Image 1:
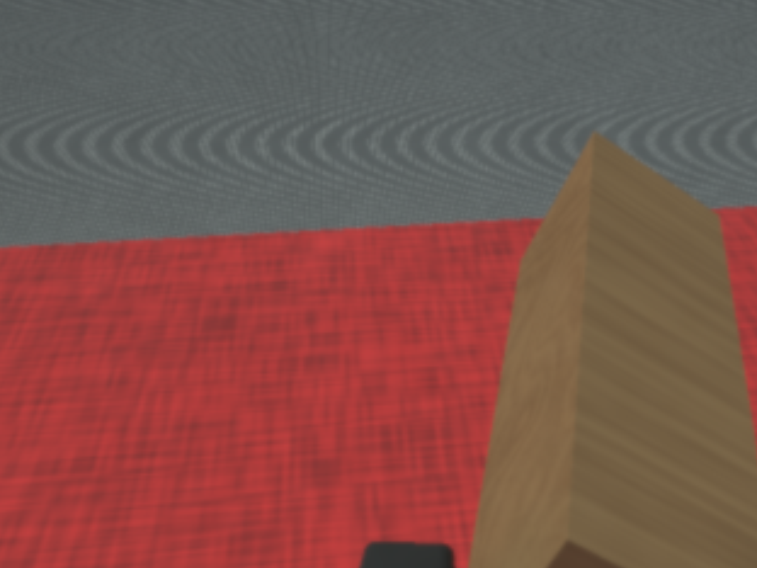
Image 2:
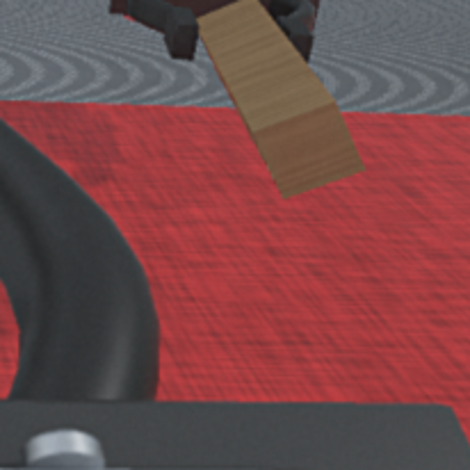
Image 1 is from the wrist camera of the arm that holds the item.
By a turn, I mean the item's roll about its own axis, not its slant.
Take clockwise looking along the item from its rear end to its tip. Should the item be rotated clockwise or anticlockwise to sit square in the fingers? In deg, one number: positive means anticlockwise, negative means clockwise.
31
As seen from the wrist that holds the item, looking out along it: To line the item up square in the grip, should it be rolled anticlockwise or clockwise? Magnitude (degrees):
31° anticlockwise
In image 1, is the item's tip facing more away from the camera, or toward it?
Away
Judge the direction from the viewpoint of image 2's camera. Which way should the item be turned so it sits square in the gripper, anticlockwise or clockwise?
Clockwise
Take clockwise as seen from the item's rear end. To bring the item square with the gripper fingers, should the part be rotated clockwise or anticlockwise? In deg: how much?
31° anticlockwise
